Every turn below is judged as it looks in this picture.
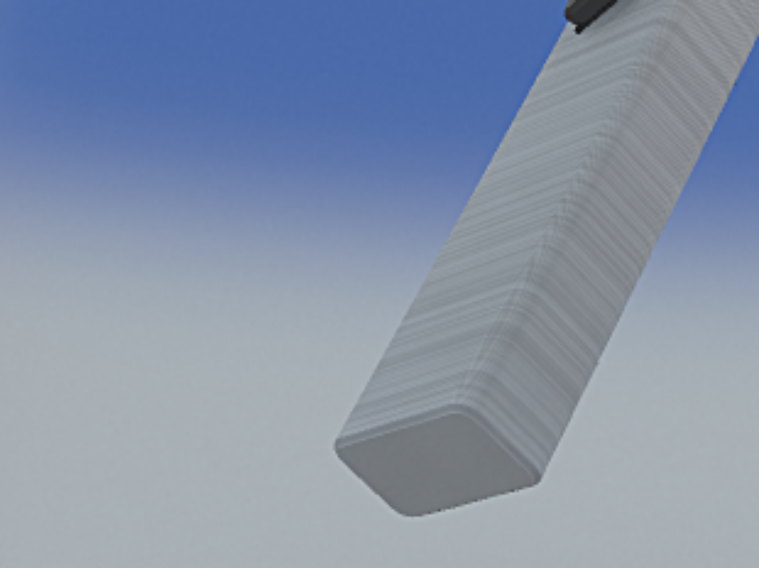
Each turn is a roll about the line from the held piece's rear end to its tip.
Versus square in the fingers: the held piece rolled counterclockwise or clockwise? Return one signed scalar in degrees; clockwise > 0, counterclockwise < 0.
7
